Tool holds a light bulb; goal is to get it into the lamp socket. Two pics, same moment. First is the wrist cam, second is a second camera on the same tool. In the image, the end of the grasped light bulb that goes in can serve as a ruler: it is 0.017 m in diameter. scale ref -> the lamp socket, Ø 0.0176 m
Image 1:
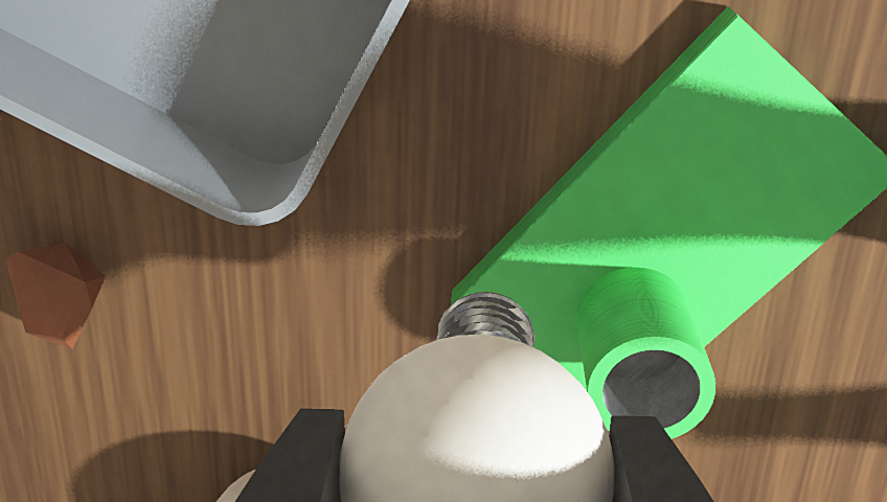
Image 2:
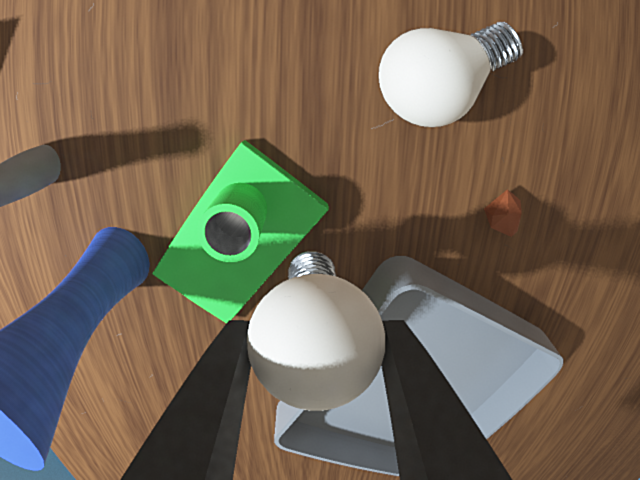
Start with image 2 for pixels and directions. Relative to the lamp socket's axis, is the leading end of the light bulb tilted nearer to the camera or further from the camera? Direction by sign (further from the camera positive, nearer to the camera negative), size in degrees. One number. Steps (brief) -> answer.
If it were straight, the light bulb would be seen about 30° from end-on
It's seen about 31° from end-on
Its tail end leans 31 - 30 = 1° further from the camera, so its leading end points nearer to the camera
Answer: -1
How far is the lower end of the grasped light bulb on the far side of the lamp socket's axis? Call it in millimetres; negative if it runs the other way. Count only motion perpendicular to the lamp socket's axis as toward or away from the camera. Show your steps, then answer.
Image 2: leading end at [311, 270], lamp socket at [227, 234]
Image 1: leading end at [486, 332], lamp socket at [651, 391]
Let g be the gap along the axis, d the offset away from image 2's camera, and s the offset to the right in image 2
s ≈ 32.7 mm
In image 2 it looks -1.9 mm out along the axis: 0.45 g + 0.86 d - 0.24 s = -1.9
In image 1 it looks -16.0 mm out along the axis: 0.57 g - 0.69 d - 0.43 s = -16.0
Solving: g = 3.0 mm, d = 5.3 mm
Answer: 5.3
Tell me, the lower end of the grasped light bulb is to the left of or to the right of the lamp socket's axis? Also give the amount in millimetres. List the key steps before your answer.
Leading end at [311, 270], lamp socket at [227, 234]
Gap along the axis ≈ 3.2 mm
Pushed straight in, it lands at [311, 266]
Its miss has a component of 89.4 px to the right
Scale that way ≈ 2.73 px/mm
Offset = 89.4 / 2.73 = 32.7 mm
Answer: 32.7 mm right
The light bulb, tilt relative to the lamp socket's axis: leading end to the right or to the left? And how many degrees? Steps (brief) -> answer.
Leading end at [311, 270]
50 mm back along its center line: [318, 371]
If it were straight, that would be at [312, 368]
The difference has a component of 6.5 px to the right
At about 3.93 px/mm, that's 6.5 / 3.93 = 1.7 mm
Its tail end leans asin(1.7 / 50) = 2° that way, so its leading end points to the left
Answer: 2 degrees left
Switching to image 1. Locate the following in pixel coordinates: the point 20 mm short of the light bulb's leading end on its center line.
[481, 395]
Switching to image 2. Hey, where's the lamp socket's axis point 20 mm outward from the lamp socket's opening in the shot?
[214, 259]
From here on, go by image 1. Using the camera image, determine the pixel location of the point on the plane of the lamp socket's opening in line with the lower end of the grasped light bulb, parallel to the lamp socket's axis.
[486, 323]
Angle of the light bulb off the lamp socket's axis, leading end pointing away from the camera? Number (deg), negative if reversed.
1
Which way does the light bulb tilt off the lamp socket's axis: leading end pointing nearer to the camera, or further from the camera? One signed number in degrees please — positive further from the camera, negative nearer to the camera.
1
